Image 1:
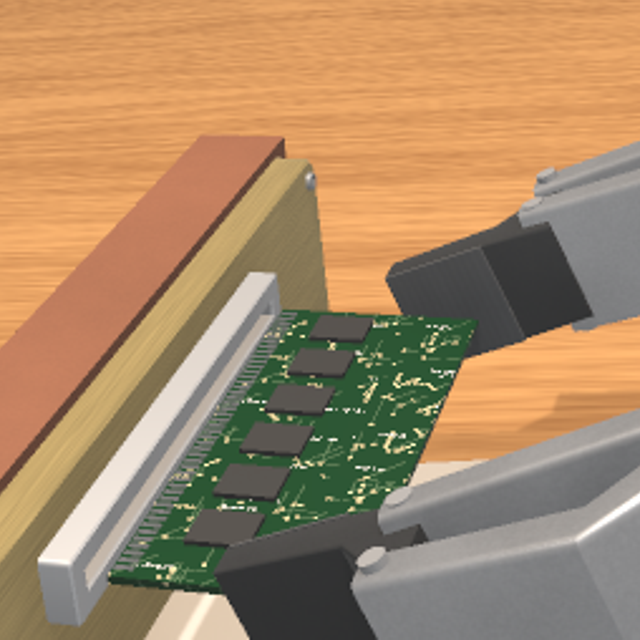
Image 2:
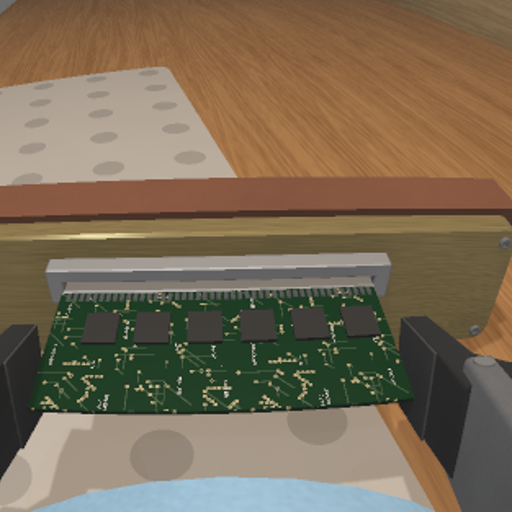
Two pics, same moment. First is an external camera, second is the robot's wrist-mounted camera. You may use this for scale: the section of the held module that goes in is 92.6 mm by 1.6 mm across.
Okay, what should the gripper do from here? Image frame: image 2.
It's lined up and straight, so push it straight in.
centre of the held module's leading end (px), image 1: [205, 429]
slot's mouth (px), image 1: [192, 426]
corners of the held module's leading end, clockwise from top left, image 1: [279, 314], [279, 320], [113, 575], [111, 567]
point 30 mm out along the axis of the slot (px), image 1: [340, 437]
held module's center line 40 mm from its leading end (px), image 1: [406, 443]
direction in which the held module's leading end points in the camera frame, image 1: [-0.96, -0.01, 0.26]
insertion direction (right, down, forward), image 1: [-0.96, -0.01, 0.27]
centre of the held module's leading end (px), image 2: [217, 292]
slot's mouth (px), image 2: [218, 285]
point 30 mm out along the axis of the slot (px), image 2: [220, 360]
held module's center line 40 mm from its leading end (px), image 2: [221, 400]
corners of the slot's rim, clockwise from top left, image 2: [64, 283], [372, 277], [370, 285], [66, 291]
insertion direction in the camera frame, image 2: [-0.02, -0.56, 0.83]
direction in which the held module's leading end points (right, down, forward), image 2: [-0.03, -0.56, 0.83]
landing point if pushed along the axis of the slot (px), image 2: [217, 286]
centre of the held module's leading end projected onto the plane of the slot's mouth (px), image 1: [191, 428]
